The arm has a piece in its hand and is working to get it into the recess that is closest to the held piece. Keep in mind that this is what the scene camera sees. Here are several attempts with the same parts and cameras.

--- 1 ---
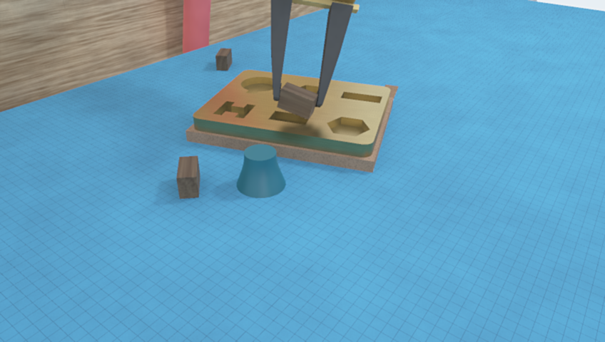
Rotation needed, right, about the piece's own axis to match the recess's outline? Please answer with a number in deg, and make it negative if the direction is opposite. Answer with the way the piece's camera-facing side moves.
+2.4

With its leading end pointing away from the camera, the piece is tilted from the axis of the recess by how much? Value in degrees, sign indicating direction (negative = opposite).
+6.9

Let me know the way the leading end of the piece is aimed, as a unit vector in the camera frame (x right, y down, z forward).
[-0.23, 0.75, 0.62]

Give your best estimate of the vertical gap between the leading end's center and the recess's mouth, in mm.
10.5 mm

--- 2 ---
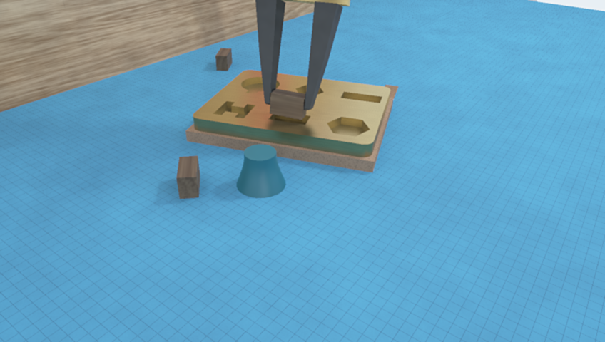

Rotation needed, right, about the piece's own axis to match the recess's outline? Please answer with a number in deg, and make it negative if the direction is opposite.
0.0

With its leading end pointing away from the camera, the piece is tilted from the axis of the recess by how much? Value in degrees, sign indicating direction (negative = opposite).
-5.3

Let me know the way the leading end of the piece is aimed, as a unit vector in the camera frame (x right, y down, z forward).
[-0.10, 0.88, 0.46]

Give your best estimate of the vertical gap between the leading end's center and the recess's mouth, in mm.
4.0 mm

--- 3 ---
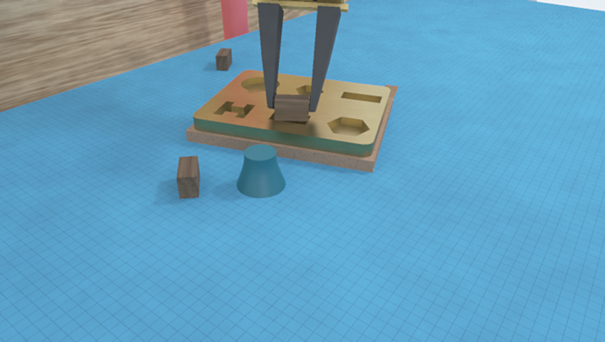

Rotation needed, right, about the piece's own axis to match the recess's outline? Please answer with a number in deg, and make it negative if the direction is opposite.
-15.4

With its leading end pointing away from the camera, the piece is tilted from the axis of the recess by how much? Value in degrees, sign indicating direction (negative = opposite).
0.0

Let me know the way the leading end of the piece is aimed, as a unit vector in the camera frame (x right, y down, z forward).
[-0.02, 0.84, 0.54]

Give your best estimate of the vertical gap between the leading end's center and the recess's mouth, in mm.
0.2 mm

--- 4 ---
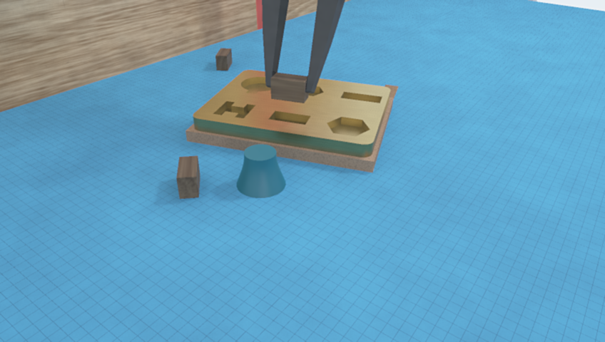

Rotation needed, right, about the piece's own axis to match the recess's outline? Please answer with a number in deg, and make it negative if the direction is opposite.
0.0

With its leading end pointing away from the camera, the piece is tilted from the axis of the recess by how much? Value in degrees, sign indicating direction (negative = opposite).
0.0

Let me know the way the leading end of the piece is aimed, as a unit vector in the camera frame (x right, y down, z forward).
[-0.02, 0.84, 0.54]

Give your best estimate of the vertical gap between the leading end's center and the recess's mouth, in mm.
23.2 mm

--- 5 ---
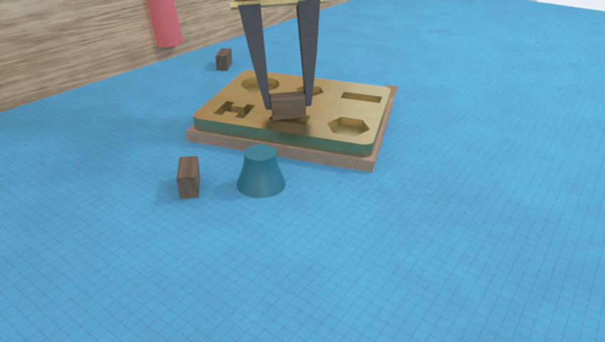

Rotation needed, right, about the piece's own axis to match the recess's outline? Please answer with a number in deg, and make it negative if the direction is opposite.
-22.9

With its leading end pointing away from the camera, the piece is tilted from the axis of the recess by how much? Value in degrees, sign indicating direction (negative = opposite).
+2.3

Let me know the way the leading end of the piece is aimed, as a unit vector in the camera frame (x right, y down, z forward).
[0.04, 0.82, 0.57]

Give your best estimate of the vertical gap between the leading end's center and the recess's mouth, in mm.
1.6 mm

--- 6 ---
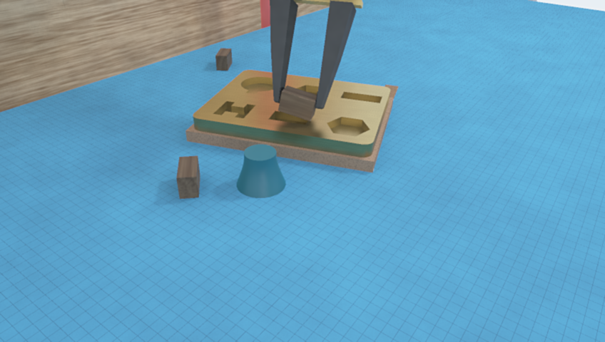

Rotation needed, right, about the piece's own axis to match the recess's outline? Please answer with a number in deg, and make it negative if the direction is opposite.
0.0

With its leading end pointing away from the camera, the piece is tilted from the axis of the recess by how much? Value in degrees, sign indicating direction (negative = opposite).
+3.2

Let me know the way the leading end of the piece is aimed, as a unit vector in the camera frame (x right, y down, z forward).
[-0.20, 0.79, 0.57]

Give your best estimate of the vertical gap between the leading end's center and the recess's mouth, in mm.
7.0 mm

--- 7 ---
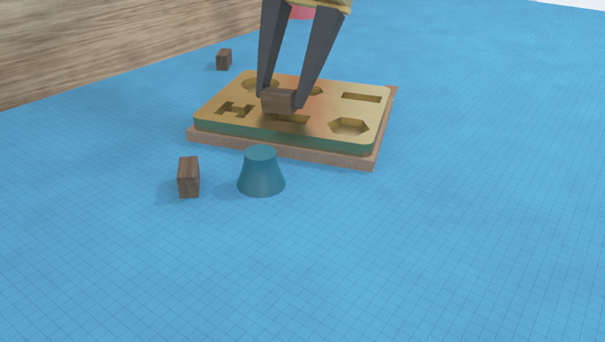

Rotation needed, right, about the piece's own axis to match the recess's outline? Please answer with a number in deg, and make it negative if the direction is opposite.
+8.9

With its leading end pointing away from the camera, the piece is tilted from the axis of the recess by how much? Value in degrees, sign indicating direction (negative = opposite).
-1.7

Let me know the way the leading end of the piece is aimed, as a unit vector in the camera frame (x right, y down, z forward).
[0.08, 0.85, 0.52]

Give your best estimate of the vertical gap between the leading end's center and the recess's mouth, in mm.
2.1 mm

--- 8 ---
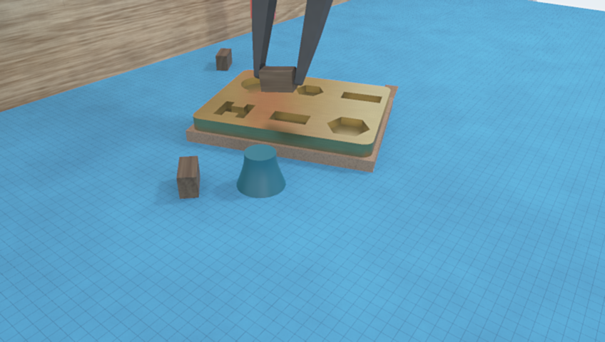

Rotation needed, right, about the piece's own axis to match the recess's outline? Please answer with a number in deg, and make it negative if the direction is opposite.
0.0

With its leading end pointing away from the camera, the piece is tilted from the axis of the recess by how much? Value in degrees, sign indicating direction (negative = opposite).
-2.1

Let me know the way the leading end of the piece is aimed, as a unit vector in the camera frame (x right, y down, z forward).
[0.08, 0.86, 0.51]

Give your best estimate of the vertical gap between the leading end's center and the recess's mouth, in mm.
25.8 mm
